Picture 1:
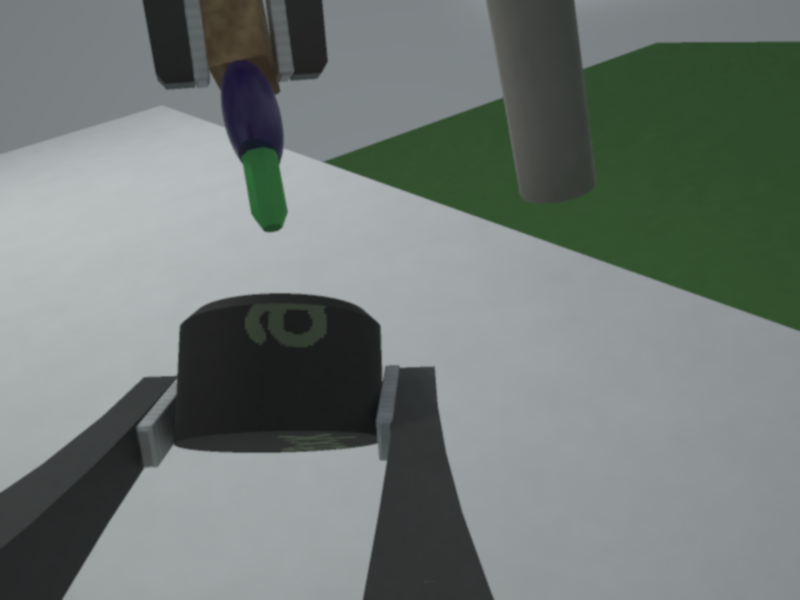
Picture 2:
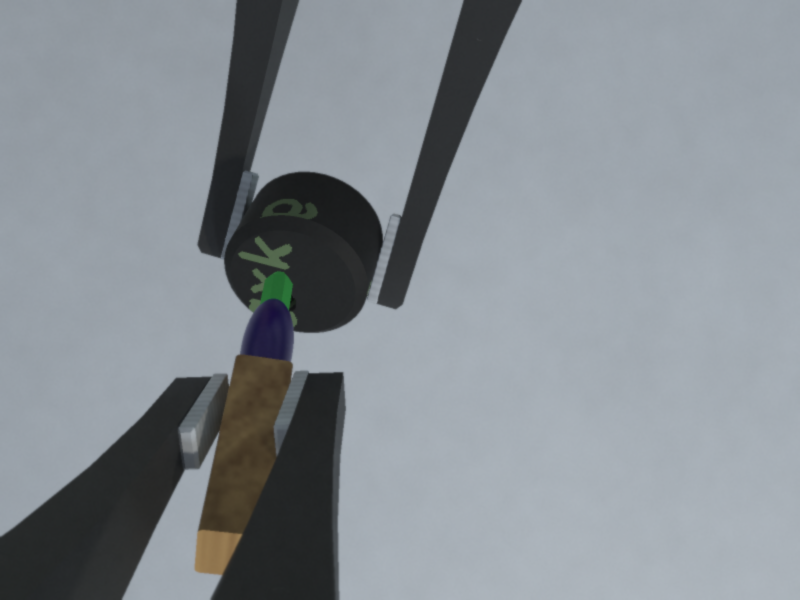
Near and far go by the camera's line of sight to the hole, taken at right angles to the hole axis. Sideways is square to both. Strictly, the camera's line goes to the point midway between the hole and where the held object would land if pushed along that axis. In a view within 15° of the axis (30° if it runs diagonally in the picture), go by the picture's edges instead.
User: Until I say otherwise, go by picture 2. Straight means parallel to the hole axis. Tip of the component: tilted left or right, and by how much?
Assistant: Left by 9.9°
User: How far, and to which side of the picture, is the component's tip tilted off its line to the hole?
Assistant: 9.9° to the left
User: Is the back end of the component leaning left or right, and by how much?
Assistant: Right, 9.9°
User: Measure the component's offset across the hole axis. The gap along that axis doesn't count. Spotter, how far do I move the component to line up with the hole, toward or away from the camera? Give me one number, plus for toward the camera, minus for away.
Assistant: -15.5 mm
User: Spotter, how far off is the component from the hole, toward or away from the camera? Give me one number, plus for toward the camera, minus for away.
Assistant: +15.5 mm
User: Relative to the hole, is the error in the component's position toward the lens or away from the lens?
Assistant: Toward the lens
